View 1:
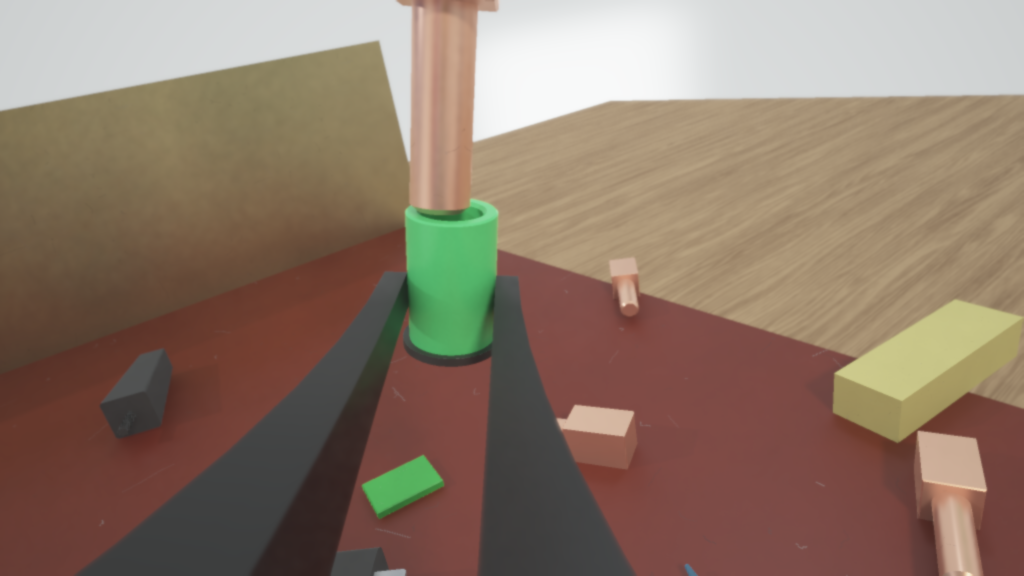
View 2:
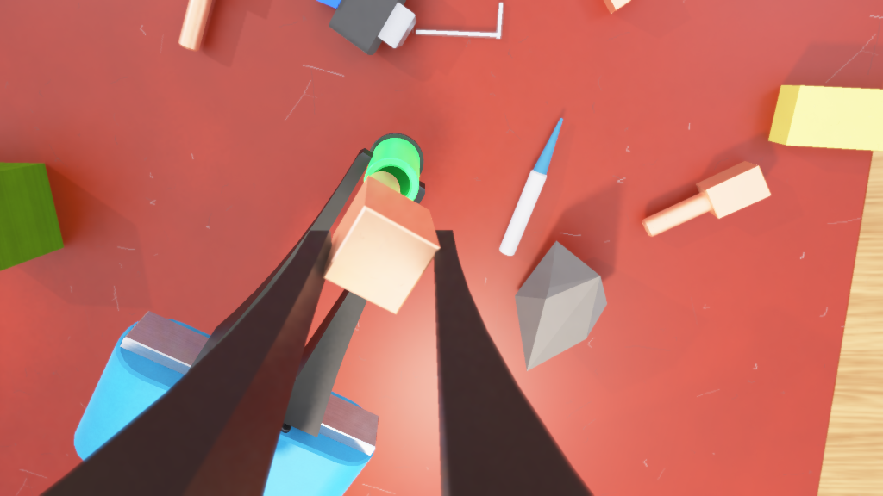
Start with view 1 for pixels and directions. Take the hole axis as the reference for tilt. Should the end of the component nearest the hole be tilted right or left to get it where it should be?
right
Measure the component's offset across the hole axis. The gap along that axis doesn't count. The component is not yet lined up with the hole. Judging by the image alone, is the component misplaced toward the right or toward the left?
Toward the left
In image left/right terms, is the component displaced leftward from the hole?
Yes
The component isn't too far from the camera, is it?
No, it isn't.
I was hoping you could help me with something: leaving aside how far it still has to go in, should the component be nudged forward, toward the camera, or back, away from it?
back
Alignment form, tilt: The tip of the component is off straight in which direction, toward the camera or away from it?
The tip is off straight by 6° toward the camera.
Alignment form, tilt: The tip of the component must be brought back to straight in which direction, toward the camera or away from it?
The tip must be brought back 6° away from the camera.
